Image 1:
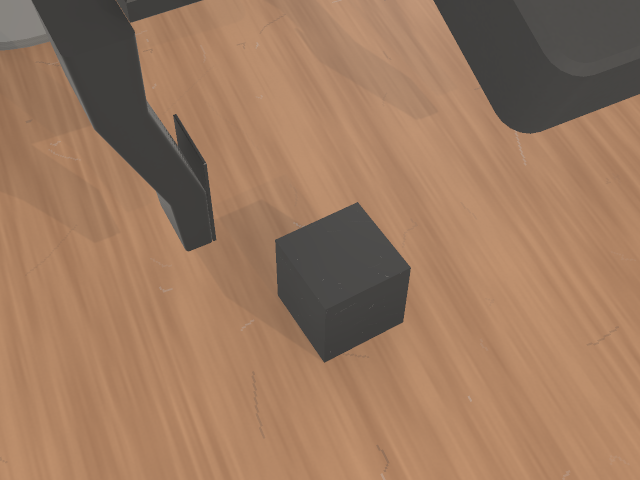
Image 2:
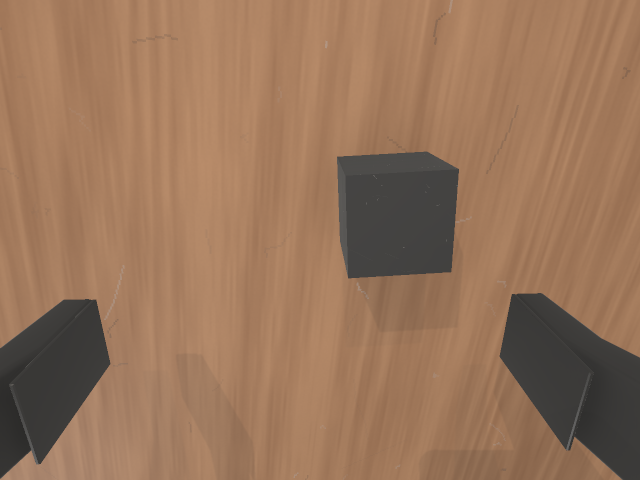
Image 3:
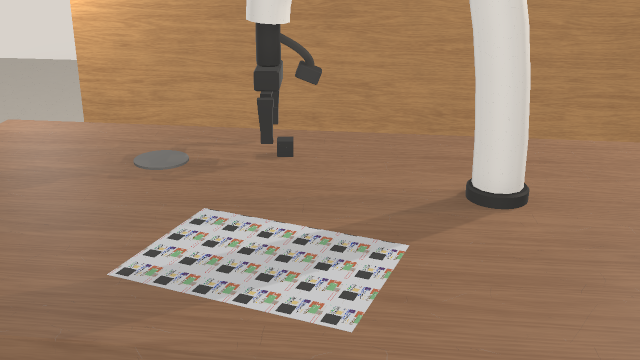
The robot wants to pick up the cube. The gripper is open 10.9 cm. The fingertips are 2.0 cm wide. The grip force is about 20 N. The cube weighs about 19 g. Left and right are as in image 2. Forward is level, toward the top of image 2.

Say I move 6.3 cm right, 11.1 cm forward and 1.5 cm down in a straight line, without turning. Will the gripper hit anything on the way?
No.
